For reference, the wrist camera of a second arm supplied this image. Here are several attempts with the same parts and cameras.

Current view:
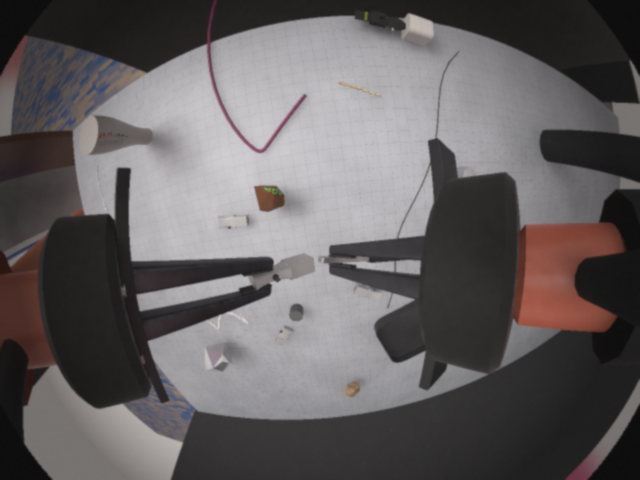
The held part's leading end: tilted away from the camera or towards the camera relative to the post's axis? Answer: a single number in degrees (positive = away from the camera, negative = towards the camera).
-2
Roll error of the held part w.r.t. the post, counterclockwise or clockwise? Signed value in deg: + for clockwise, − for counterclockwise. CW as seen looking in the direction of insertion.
3
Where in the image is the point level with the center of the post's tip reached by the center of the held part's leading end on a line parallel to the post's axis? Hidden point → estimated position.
(318, 261)
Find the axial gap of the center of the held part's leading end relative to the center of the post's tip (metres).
0.0069 m

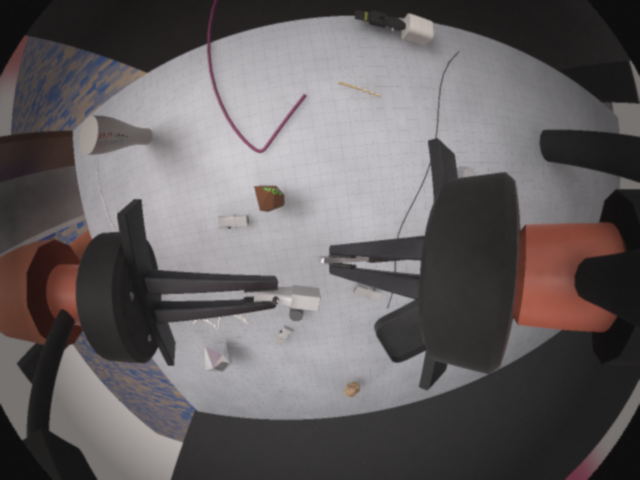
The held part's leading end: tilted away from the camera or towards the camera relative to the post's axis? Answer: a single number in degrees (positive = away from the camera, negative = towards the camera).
-23
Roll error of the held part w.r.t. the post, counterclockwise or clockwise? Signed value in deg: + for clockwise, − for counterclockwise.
12
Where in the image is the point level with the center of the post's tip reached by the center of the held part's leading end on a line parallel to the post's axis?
(324, 298)
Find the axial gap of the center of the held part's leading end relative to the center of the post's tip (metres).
0.0047 m

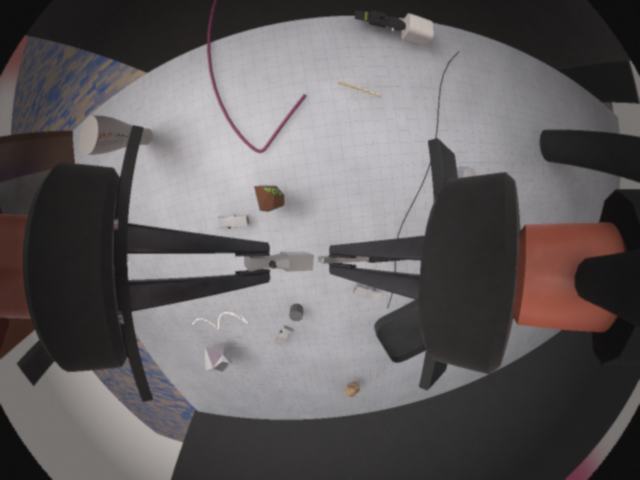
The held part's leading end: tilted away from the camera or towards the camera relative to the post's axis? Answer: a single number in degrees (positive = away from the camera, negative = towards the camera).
0
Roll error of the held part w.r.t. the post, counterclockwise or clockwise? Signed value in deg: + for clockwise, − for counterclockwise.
0
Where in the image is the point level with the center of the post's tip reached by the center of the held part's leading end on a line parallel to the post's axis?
(319, 260)
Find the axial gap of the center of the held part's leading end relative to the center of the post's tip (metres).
0.0089 m

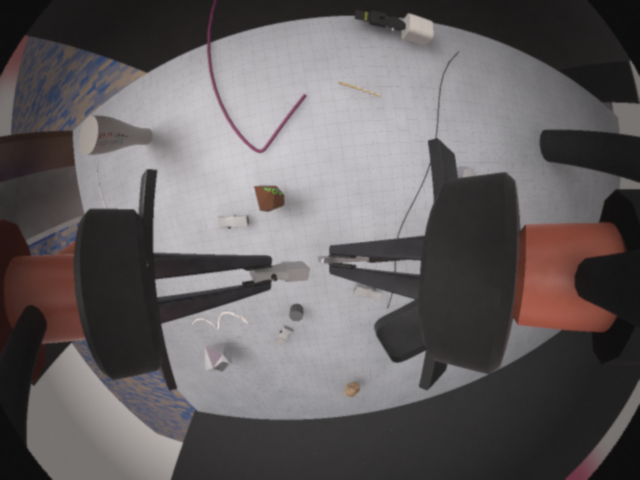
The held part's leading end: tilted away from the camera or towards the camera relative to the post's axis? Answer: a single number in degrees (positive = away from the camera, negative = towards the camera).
0
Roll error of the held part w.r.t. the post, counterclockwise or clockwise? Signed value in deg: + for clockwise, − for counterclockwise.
12
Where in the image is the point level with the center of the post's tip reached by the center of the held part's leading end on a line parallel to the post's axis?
(305, 270)
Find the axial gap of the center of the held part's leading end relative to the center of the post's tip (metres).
0.0005 m

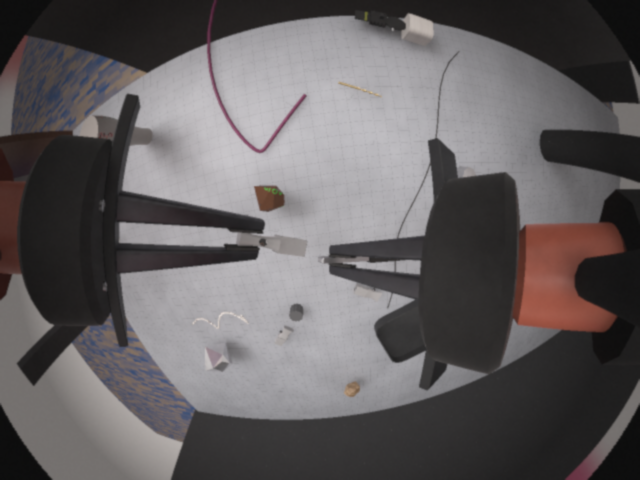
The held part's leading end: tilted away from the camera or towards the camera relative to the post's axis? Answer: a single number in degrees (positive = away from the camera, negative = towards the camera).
-3
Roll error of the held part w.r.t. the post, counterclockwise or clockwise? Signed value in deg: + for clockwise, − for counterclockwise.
-1
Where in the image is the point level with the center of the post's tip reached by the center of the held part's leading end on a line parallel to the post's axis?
(321, 247)
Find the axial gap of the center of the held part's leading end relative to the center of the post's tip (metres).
0.0147 m

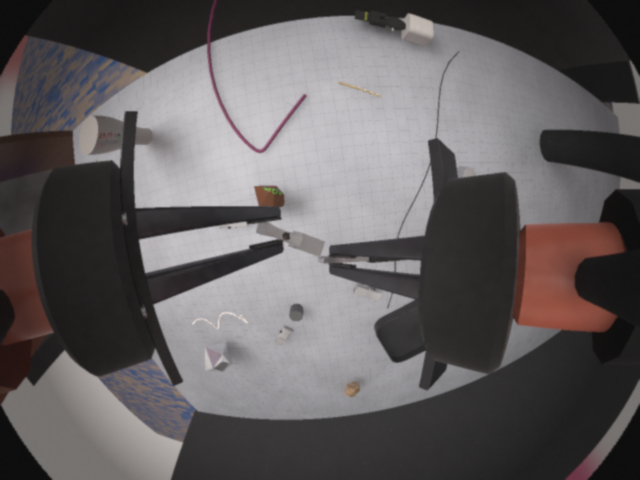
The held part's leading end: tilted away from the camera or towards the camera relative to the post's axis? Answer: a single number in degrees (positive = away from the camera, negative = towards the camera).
4
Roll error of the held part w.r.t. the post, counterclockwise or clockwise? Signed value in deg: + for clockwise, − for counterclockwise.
0
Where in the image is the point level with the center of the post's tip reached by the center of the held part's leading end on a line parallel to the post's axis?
(321, 247)
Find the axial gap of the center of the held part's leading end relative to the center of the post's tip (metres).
0.0030 m

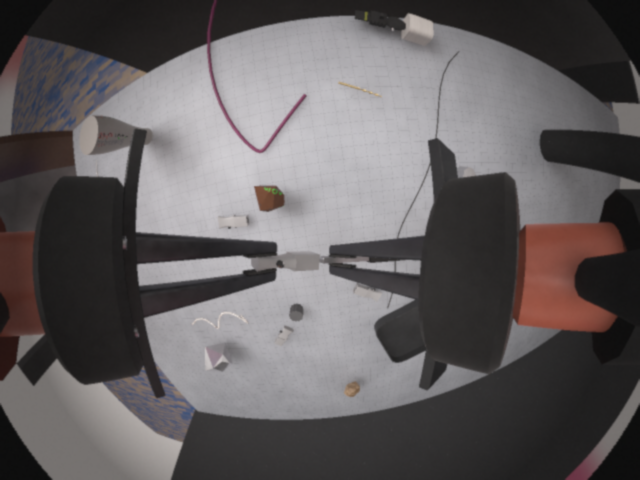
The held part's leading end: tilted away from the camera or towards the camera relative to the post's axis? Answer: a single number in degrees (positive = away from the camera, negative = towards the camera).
0
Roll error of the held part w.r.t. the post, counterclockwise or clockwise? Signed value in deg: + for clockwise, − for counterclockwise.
0
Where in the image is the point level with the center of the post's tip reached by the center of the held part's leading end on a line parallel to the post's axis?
(319, 260)
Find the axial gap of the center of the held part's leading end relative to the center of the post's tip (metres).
0.0043 m

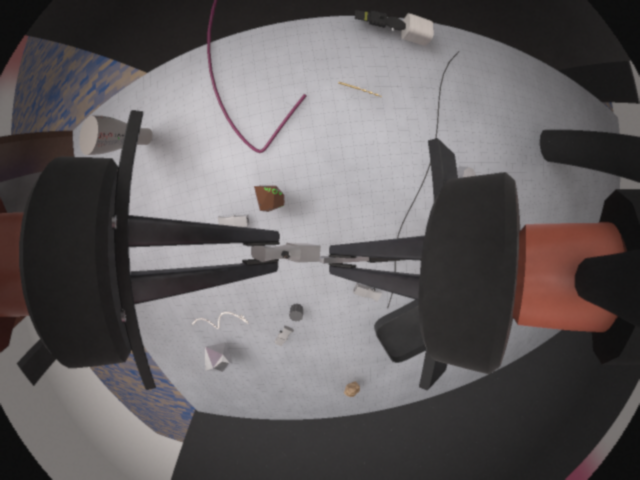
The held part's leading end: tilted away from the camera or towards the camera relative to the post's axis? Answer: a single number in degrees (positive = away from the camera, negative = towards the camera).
12
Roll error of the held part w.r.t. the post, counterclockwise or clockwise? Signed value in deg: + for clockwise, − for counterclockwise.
0
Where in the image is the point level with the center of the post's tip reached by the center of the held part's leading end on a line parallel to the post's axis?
(320, 252)
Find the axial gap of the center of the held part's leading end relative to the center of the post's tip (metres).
0.0057 m
